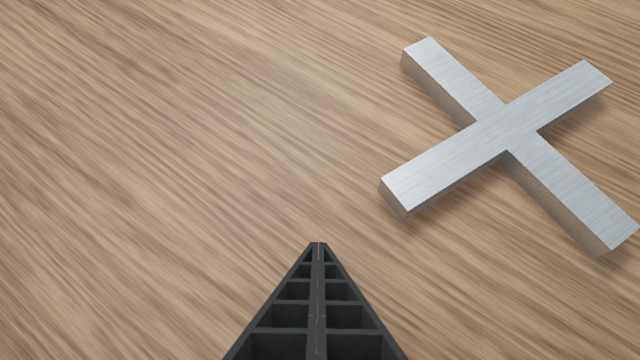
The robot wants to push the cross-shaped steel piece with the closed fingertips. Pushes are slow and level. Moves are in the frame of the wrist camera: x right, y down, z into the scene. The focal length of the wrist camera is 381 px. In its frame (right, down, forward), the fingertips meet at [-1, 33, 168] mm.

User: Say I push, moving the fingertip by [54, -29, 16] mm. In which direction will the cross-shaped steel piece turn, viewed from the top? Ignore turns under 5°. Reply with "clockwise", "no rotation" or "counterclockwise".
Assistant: no rotation

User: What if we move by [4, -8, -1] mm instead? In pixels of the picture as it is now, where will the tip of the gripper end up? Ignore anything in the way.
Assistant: [327, 236]

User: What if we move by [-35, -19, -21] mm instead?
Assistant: [228, 215]
